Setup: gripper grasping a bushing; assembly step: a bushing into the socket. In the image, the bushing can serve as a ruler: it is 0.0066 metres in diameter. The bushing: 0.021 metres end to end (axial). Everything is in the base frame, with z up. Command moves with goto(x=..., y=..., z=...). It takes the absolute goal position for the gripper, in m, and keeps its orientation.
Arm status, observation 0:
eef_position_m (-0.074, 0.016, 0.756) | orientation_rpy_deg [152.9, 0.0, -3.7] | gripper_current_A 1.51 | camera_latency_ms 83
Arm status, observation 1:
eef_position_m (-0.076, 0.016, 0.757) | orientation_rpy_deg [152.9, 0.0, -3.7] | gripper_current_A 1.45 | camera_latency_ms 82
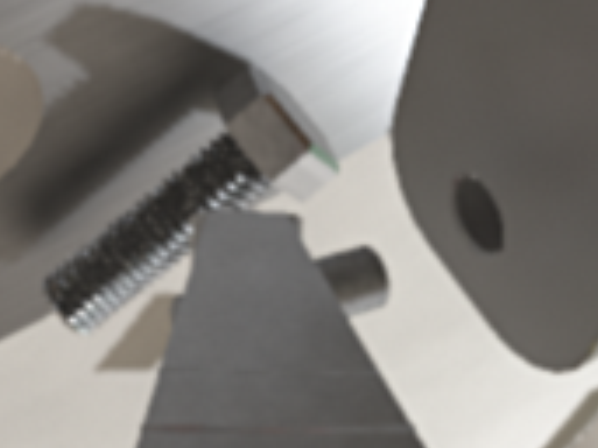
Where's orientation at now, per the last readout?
[152.9, 0.0, -3.7]
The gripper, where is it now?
(-0.076, 0.016, 0.757)
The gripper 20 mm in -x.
goto(x=-0.096, y=0.016, z=0.757)
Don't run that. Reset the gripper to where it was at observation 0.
goto(x=-0.074, y=0.016, z=0.756)
